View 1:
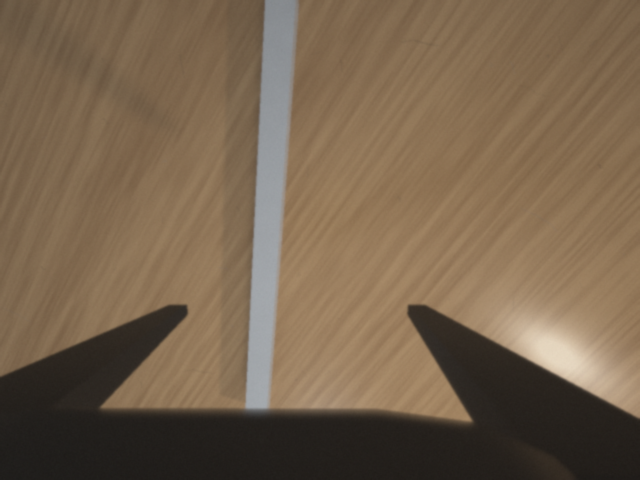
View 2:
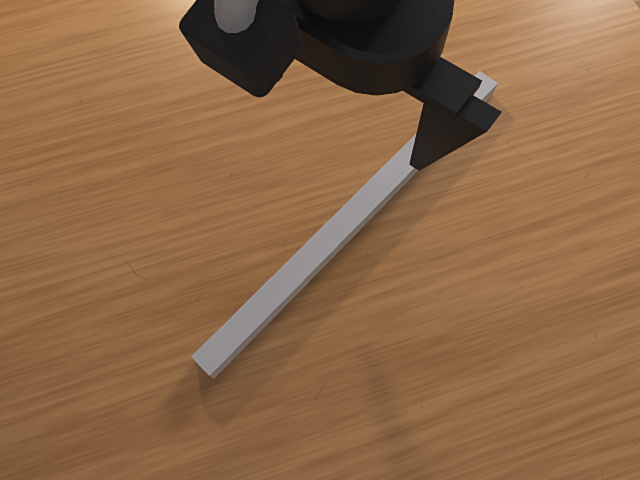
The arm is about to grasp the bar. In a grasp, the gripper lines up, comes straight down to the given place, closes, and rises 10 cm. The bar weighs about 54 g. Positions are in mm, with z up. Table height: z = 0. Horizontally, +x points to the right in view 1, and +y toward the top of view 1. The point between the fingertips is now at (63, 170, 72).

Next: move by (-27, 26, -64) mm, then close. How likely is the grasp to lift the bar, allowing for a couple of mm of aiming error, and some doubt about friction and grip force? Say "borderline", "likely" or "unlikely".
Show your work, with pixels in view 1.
Open fingertips: (193, 225) and (334, 224)
Their height above the table: 9 mm
Way in: clear.
The fingers overlap it by 5 mm from their tips.
Width at the pads: 16 mm
Once gripped, the pads press on it about 5° from head-on.
Weight: about 54 g
Center of mass: (268, 239), 10 mm horizontally from the middle of where it's gripped
The pads can hold that.
Answer: likely
